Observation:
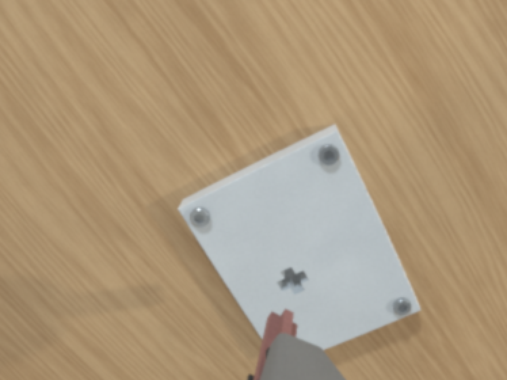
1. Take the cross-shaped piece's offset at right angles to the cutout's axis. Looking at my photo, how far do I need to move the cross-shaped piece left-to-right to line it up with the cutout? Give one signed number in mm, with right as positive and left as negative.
+2.7 mm

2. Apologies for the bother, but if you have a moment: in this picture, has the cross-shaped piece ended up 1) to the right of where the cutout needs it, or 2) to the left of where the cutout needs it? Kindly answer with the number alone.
2

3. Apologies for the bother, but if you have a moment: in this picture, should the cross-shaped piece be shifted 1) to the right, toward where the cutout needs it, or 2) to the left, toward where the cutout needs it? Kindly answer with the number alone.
1

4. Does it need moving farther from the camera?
No.

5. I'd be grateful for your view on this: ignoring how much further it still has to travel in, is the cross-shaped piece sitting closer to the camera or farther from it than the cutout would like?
farther

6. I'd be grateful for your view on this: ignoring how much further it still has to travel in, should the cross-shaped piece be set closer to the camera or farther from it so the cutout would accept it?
closer

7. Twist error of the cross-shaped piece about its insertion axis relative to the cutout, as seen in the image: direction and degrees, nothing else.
counterclockwise 33.8°
